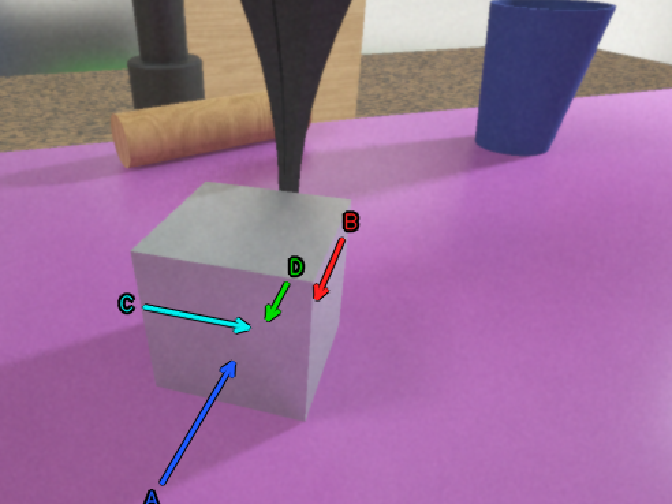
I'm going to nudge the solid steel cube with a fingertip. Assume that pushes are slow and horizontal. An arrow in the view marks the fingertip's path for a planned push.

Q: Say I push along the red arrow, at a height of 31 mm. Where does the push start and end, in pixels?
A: From [342, 239] to [316, 298]

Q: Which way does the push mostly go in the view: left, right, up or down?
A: down

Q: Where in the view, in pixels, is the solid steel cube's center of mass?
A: [252, 294]

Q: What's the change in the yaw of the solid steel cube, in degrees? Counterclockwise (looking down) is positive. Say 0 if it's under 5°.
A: -33
